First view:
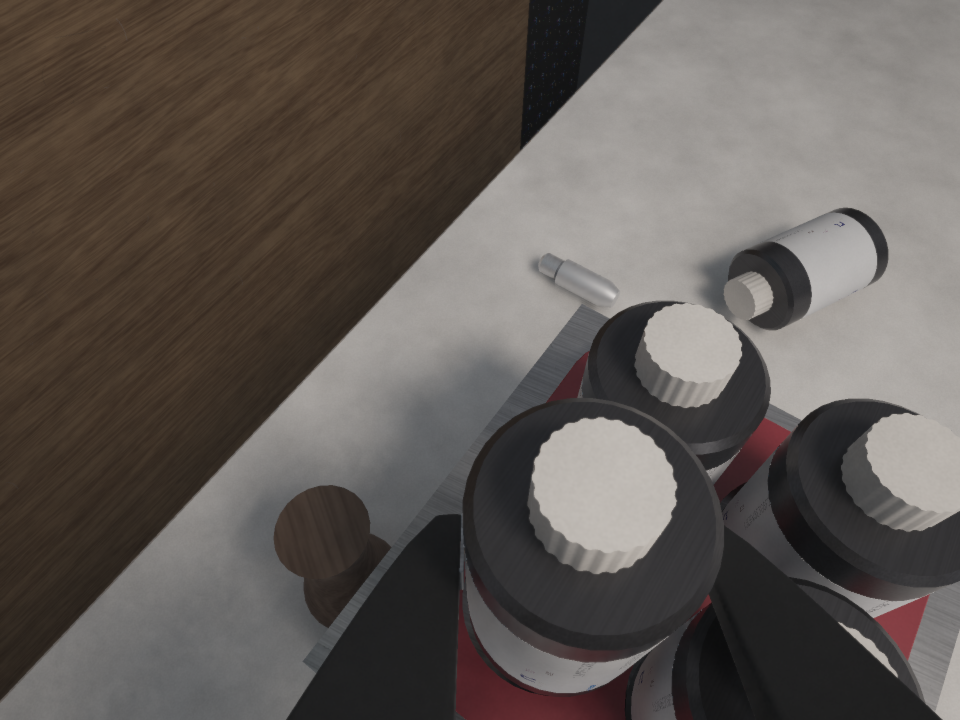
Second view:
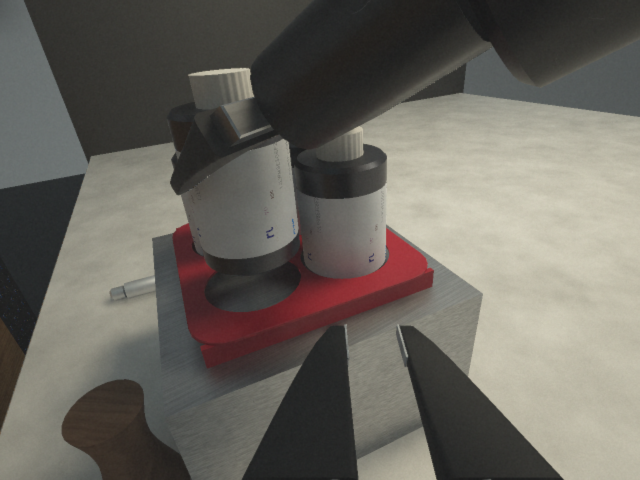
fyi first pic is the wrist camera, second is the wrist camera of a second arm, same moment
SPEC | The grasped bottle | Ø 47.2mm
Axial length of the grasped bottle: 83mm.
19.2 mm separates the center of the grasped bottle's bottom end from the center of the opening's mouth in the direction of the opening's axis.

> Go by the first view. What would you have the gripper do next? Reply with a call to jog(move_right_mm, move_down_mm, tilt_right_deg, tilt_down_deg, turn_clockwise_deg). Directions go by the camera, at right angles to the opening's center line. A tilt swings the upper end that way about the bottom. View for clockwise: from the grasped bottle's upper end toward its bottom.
jog(0.1, -4.5, 0, 0, 0)
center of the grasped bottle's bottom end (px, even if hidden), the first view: [555, 599]
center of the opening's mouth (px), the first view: [548, 599]
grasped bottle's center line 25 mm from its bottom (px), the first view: [565, 575]
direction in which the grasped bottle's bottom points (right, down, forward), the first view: [0.00, 0.54, 0.84]
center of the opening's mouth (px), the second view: [253, 280]
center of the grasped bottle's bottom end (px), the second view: [253, 251]
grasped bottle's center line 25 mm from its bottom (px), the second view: [245, 205]
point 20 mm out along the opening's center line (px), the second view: [246, 248]
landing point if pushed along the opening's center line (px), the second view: [259, 282]
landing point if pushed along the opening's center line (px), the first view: [549, 615]
